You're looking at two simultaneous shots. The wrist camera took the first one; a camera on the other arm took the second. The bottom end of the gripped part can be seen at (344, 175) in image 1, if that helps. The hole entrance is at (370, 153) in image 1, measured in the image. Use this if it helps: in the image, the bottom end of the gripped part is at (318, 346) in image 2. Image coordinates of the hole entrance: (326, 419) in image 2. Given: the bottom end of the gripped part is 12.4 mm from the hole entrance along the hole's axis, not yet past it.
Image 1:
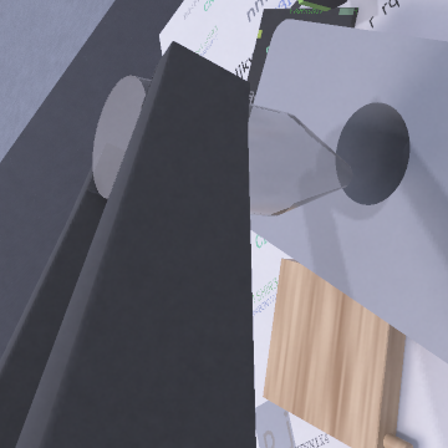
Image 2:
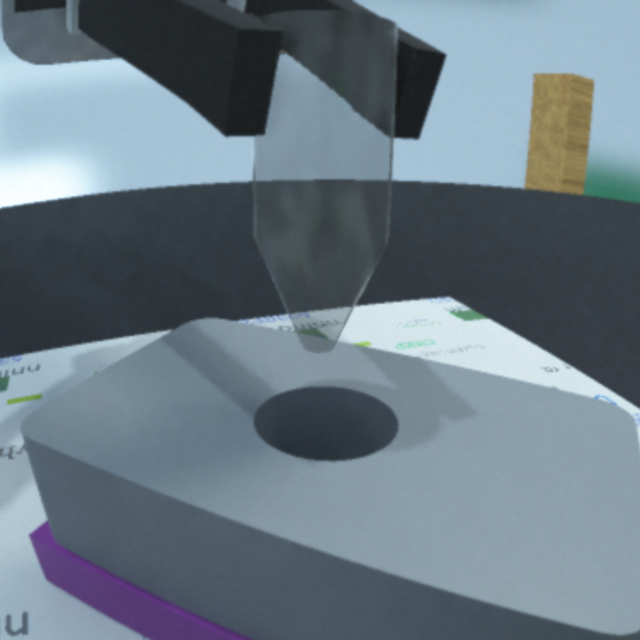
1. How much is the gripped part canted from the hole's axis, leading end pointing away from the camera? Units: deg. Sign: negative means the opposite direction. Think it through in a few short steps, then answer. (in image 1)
Leading end at (344, 175)
50 mm back along its center line: (178, 146)
If it were straight, that would be at (178, 146)
The difference has a component of 0.0 px away from the camera
At about 2.12 px/mm, that's 0.0 / 2.12 = 0.0 mm
Its back end leans asin(0.0 / 50) = 0° that way
So: 0

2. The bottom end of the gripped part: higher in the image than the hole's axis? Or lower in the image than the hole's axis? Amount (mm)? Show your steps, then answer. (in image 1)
Leading end at (344, 175), hole at (370, 153)
Gap along the axis ≈ 12.4 mm
Pushed straight in, it lands at (376, 181)
Its miss has a component of 26.4 px down in the image
Scale that way ≈ 3.54 px/mm
Offset = 26.4 / 3.54 = 7.5 mm
So: 7.5 mm lower

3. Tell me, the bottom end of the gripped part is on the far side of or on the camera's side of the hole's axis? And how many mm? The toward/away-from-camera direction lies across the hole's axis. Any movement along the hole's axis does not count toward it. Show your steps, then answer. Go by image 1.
Image 1: leading end at (344, 175), hole at (370, 153)
Image 2: leading end at (318, 346), hole at (326, 419)
Let g be the gap along the axis, d the offset away from image 1's camera, and s the offset downward in image 1
s ≈ 7.5 mm
In image 1 it looks 5.7 mm out along the axis: 0.71 g + 0.7 d - 0.02 s = 5.7
In image 2 it looks 14.9 mm out along the axis: 0.86 g - 0.13 d + 0.49 s = 14.9
Solving: g = 12.4 mm, d = -4.2 mm
So: 4.2 mm to the camera's side
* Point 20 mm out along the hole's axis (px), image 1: (317, 141)
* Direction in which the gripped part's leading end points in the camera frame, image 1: [0.77, 0.21, 0.60]
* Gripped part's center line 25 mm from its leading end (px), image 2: (321, 227)
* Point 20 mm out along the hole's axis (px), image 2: (330, 327)
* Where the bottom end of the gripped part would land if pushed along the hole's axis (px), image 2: (316, 399)

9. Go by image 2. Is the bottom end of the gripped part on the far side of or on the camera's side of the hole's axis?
Far side
